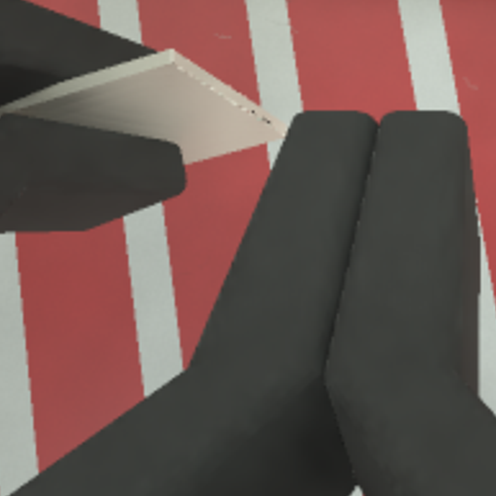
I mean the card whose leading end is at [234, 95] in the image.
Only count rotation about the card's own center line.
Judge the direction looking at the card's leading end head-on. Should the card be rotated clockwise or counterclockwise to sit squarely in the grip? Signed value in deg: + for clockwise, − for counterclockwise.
-15
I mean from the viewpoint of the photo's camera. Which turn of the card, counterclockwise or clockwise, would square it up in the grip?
Counterclockwise
